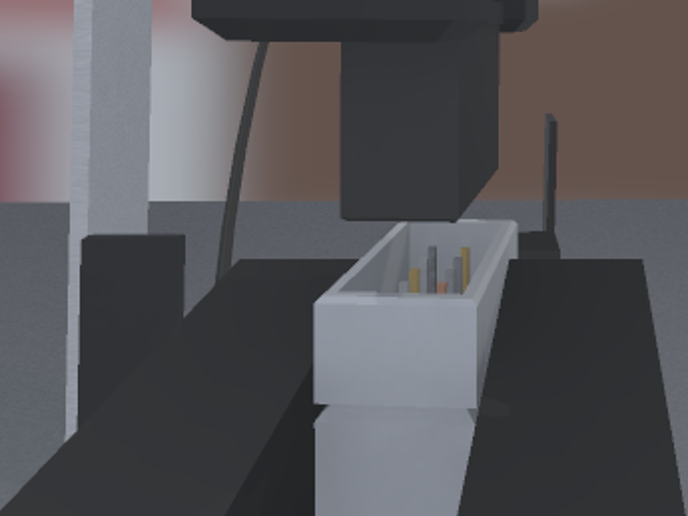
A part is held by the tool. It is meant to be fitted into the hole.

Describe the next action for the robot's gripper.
It's lined up and straight, so push it straight in.
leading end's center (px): x=430, y=192
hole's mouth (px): x=432, y=251
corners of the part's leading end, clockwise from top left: x=339, y=221, x=409, y=170, x=498, y=171, x=458, y=223
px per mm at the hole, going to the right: 12.3
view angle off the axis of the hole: 73 deg
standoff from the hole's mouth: 5.0 mm
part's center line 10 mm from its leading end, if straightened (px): x=431, y=72
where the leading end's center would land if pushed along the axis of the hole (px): x=430, y=252
